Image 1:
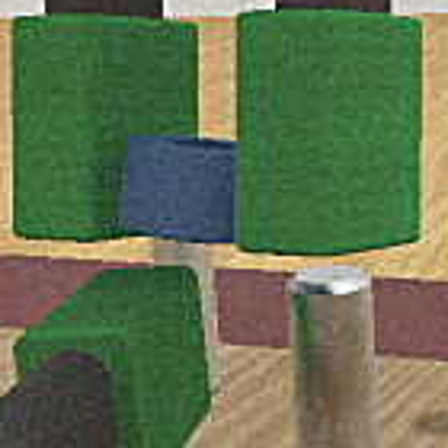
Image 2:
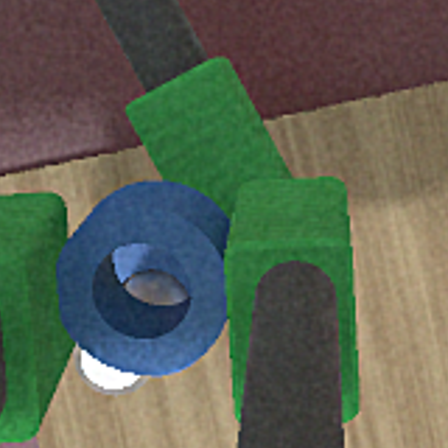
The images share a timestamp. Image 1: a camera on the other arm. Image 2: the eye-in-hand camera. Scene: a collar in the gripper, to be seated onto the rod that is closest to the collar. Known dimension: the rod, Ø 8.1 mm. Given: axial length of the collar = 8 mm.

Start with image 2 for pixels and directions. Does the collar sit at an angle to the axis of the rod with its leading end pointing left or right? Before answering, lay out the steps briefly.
Leading end at (160, 260)
10 mm back along its center line: (136, 300)
If it were straight, that would be at (142, 279)
The difference has a component of 6.9 px left
At about 11.76 px/mm, that's 6.9 / 11.76 = 0.6 mm
Its tail end leans asin(0.6 / 10) = 3° that way, so its leading end points right
Final answer: Right
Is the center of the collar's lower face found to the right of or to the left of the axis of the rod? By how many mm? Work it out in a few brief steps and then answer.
Leading end at (160, 260), rod at (113, 356)
Gap along the axis ≈ 6.0 mm
Pushed straight on, it lands at (170, 250)
Its miss has a component of 57.1 px right
Scale that way ≈ 10.43 px/mm
Offset = 57.1 / 10.43 = 5.5 mm
Final answer: Right, 5.5 mm
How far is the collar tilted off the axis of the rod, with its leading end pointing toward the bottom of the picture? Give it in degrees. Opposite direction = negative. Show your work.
Leading end at (160, 260)
10 mm back along its center line: (136, 300)
If it were straight, that would be at (142, 279)
The difference has a component of 21.1 px toward the bottom of the picture
At about 11.72 px/mm, that's 21.1 / 11.72 = 1.8 mm
Its tail end leans asin(1.8 / 10) = 10° that way, so its leading end points toward the top of the picture
Final answer: -10
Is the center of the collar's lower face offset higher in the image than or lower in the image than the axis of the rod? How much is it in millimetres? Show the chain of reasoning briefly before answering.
Leading end at (160, 260), rod at (113, 356)
Gap along the axis ≈ 6.0 mm
Pushed straight on, it lands at (170, 250)
Its miss has a component of 105.8 px toward the top of the picture
Scale that way ≈ 10.4 px/mm
Offset = 105.8 / 10.4 = 10.2 mm
Final answer: Higher, 10.2 mm
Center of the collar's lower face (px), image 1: (206, 231)
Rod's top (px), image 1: (328, 273)
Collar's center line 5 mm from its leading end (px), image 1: (212, 177)
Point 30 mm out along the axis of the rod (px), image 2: (41, 445)
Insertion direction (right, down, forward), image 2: [0.01, -0.03, 1.00]
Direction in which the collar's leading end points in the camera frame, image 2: [0.07, -0.21, 0.97]
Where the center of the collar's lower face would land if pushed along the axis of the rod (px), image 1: (211, 295)
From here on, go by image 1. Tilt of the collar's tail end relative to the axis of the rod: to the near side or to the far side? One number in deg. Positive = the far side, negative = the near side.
6
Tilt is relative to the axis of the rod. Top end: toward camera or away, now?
away
